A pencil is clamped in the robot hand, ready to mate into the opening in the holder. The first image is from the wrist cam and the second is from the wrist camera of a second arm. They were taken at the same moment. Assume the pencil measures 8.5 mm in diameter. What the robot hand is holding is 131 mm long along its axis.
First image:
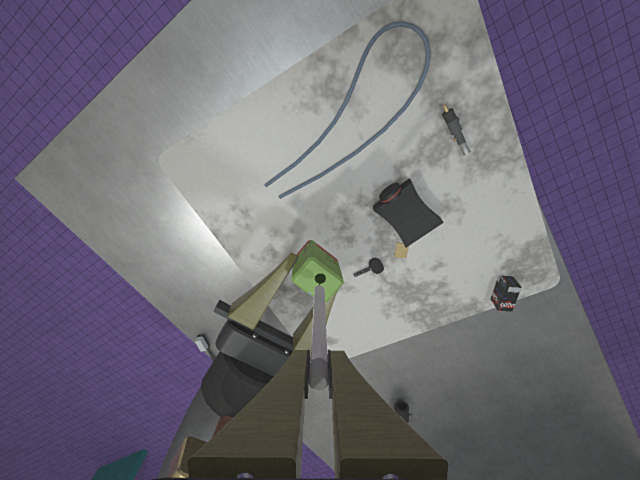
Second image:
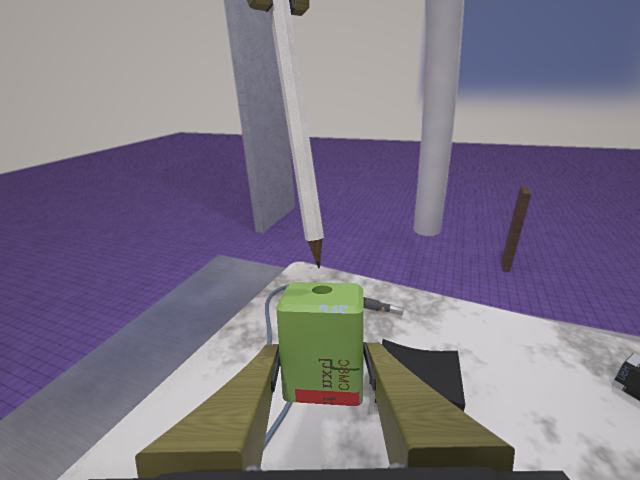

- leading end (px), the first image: (319, 284)
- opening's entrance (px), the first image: (320, 278)
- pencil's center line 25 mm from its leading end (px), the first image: (319, 295)
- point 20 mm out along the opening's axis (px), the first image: (321, 289)
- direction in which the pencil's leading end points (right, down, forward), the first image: [0.00, -0.18, 0.98]
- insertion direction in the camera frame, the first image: [-0.05, -0.31, 0.95]
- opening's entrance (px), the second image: (322, 289)
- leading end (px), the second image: (319, 268)
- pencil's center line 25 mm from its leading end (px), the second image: (310, 214)
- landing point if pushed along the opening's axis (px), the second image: (319, 290)
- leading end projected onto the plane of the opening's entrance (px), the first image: (318, 278)

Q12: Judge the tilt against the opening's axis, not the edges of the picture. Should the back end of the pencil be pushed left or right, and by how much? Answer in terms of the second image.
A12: Right, 7°

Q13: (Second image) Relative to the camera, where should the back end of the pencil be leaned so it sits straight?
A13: Toward the camera

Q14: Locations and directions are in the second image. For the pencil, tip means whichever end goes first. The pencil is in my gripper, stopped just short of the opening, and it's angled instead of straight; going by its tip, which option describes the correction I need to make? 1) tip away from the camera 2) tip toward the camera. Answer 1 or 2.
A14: 1
